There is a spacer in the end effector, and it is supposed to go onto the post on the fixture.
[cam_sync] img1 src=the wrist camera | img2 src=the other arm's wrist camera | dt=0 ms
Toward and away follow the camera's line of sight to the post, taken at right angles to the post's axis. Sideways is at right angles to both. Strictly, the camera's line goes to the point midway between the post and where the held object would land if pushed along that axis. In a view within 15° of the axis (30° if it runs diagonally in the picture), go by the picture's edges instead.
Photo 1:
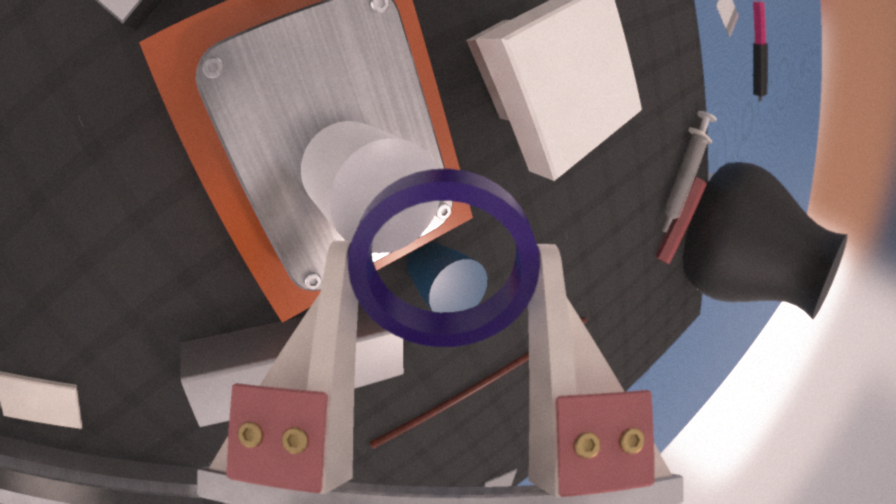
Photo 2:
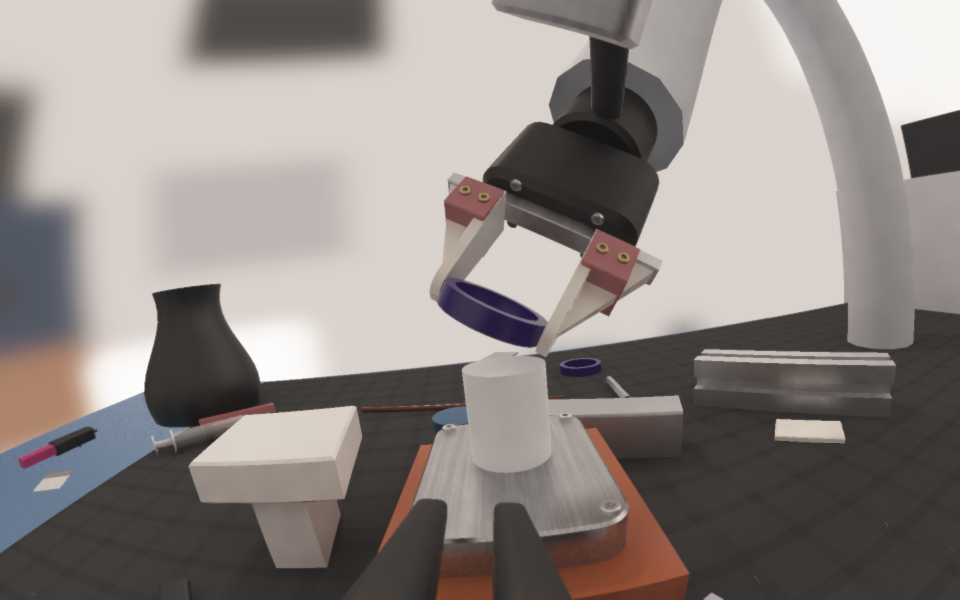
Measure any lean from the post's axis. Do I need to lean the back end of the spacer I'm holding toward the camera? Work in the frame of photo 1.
No.
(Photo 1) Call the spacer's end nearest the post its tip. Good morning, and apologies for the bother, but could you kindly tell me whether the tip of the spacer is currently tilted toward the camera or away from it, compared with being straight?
Away
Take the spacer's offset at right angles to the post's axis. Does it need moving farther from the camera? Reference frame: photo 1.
No.
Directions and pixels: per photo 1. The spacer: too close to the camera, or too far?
Too far
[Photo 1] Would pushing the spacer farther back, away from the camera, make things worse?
Yes
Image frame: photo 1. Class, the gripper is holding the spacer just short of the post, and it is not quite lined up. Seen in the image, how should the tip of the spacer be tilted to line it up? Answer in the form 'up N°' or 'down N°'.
down 22°
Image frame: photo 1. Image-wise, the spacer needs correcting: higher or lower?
Higher
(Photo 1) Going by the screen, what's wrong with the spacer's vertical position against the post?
It's low
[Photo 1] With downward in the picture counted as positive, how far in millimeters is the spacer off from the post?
+2 mm
